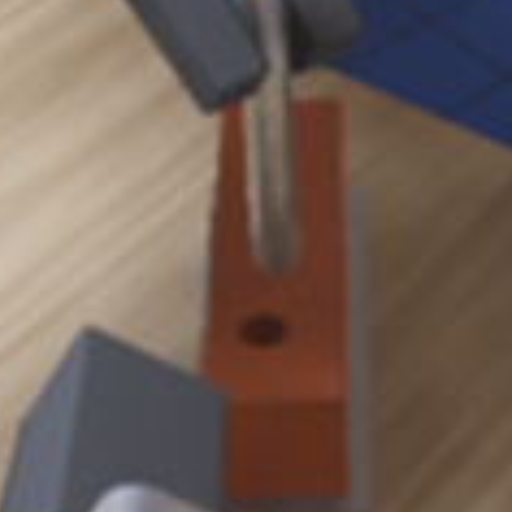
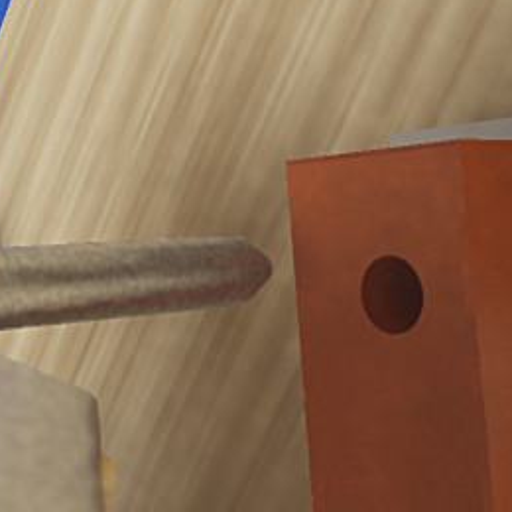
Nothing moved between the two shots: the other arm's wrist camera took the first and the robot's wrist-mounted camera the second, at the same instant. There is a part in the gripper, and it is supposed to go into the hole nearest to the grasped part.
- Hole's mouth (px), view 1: (263, 330)
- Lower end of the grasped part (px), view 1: (276, 274)
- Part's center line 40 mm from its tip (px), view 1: (265, 66)
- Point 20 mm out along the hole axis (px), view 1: (257, 240)
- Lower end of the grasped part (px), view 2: (262, 268)
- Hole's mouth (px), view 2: (391, 294)
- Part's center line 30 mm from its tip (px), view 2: (16, 287)
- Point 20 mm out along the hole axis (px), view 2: (260, 309)
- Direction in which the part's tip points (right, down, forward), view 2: [0.72, 0.06, 0.69]
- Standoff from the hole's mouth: 16.1 mm
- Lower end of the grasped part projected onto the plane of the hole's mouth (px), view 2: (366, 259)
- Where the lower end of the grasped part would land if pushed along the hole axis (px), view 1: (280, 346)
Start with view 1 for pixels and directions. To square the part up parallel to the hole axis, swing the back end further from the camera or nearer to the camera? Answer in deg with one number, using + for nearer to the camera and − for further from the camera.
0.0
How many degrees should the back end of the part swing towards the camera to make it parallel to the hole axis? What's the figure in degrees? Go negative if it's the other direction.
0.0
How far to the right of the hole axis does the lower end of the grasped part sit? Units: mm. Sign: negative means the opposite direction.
2.7
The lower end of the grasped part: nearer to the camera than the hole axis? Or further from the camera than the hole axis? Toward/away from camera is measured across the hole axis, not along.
Nearer
